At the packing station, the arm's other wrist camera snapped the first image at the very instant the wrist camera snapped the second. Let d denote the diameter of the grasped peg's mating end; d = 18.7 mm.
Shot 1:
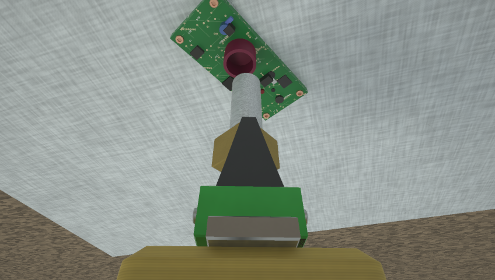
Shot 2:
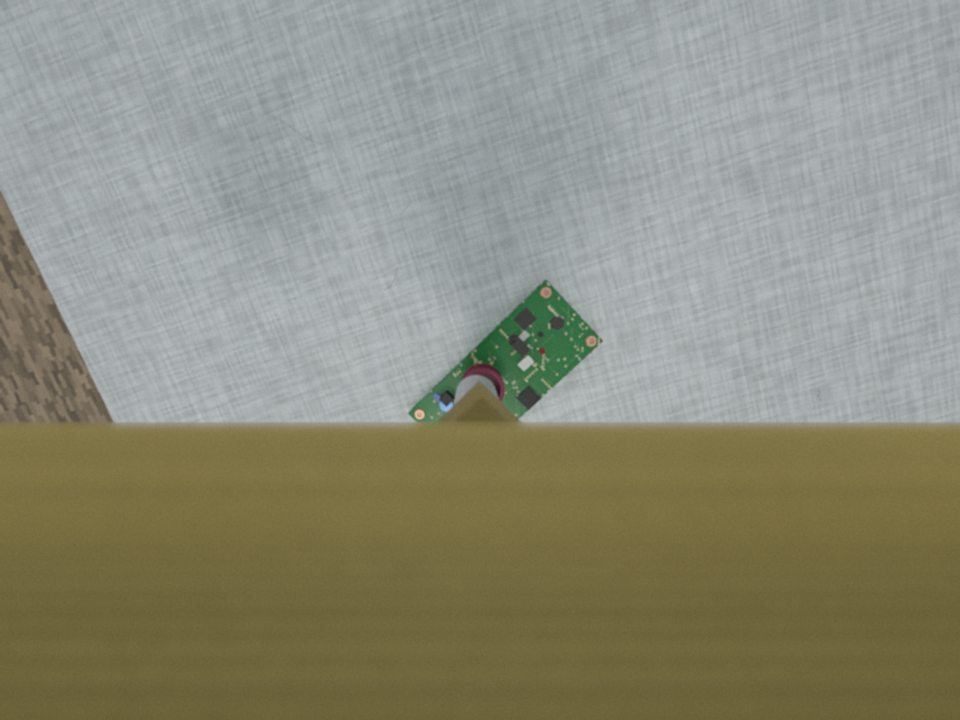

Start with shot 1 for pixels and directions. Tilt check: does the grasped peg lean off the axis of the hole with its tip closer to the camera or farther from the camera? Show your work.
Tip at (246, 83)
30 mm back along its center line: (246, 113)
If it were straight, that would be at (246, 112)
The difference has a component of 1.5 px farther from the camera
At about 1.29 px/mm, that's 1.5 / 1.29 = 1.2 mm
Its back end leans asin(1.2 / 30) = 2° that way, so its tip points closer to the camera
Final answer: Closer
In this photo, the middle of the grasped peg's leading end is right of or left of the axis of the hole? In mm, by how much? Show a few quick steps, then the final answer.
Tip at (246, 83), hole at (239, 64)
Gap along the axis ≈ 29.4 mm
Pushed straight in, it lands at (246, 61)
Its miss has a component of 6.6 px right
Scale that way ≈ 1.33 px/mm
Offset = 6.6 / 1.33 = 5.0 mm
Final answer: 5.0 mm right
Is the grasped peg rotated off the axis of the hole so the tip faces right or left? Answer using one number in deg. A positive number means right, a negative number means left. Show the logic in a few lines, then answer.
Tip at (246, 83)
30 mm back along its center line: (246, 113)
If it were straight, that would be at (246, 112)
The difference has a component of 0.0 px right
At about 1.67 px/mm, that's 0.0 / 1.67 = 0.0 mm
Its back end leans asin(0.0 / 30) = 0° that way
Final answer: 0
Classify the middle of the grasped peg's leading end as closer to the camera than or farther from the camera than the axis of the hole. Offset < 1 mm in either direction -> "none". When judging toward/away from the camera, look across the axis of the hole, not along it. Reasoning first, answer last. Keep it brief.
Shot 1: tip at (246, 83), hole at (239, 64)
Shot 2: tip at (476, 394), hole at (482, 390)
Let g be the gap along the axis, d the offset away from shot 1's camera, and s the offset to the right in shot 1
s ≈ 4.9 mm
In shot 1 it looks 12.2 mm out along the axis: 0.5 g + 0.86 d - 0.02 s = 12.2
In shot 2 it looks -2.9 mm across the axis (right is positive): 1.0 d - 0.01 s = -2.9
Solving: g = 29.5 mm, d = -2.9 mm
Final answer: Closer
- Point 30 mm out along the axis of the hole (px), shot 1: (238, 87)
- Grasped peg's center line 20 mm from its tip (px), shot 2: (476, 406)
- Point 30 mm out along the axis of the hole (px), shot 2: (482, 405)
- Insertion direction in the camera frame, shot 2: [0.01, -0.14, 0.99]
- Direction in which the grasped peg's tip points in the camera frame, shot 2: [-0.03, -0.14, 0.99]
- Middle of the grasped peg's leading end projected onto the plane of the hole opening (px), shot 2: (477, 381)
